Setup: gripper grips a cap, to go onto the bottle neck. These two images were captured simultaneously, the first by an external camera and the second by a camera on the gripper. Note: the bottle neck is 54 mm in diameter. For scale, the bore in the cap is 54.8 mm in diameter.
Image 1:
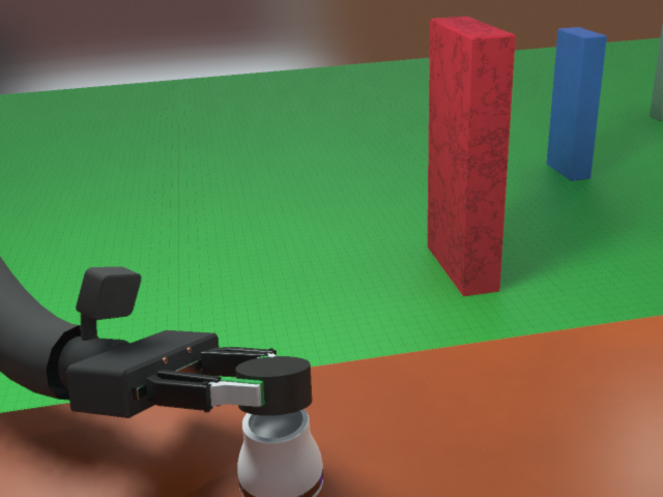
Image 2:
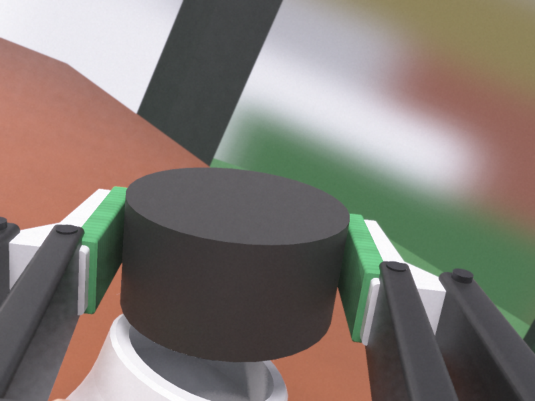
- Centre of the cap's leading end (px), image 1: (275, 403)
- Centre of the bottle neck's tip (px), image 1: (275, 420)
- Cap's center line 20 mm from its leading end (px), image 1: (273, 378)
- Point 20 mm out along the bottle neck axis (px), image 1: (273, 400)
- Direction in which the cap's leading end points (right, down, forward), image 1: [0.05, 0.99, 0.11]
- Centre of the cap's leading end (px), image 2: (227, 301)
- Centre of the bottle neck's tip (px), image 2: (203, 355)
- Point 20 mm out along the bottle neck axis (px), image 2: (231, 294)
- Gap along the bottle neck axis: 17 mm
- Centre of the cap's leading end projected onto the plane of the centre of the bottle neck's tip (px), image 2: (203, 353)
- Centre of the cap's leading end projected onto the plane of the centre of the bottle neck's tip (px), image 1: (277, 420)
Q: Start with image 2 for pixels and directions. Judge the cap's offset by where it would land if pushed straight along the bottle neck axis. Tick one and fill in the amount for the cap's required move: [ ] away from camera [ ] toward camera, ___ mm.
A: Toward camera, 1 mm
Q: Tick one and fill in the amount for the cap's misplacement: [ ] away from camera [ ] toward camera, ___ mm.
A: Away from camera, 1 mm
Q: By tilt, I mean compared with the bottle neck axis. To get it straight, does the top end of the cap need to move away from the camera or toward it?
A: Away
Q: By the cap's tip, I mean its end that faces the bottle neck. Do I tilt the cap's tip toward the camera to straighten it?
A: Yes.
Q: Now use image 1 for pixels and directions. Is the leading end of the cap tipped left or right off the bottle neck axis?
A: Left
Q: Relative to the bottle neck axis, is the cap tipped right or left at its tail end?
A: Right
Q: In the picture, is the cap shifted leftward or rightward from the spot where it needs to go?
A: It's shifted rightward.
